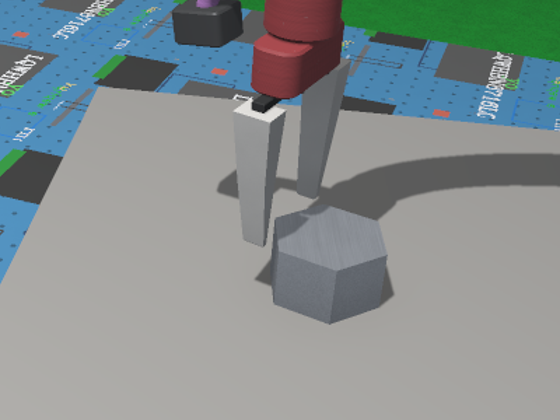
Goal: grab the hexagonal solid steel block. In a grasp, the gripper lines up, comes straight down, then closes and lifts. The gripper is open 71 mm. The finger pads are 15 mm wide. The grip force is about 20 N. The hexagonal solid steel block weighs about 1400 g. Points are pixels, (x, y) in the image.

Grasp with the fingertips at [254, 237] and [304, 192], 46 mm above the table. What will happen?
The fingers miss it, and close on air.
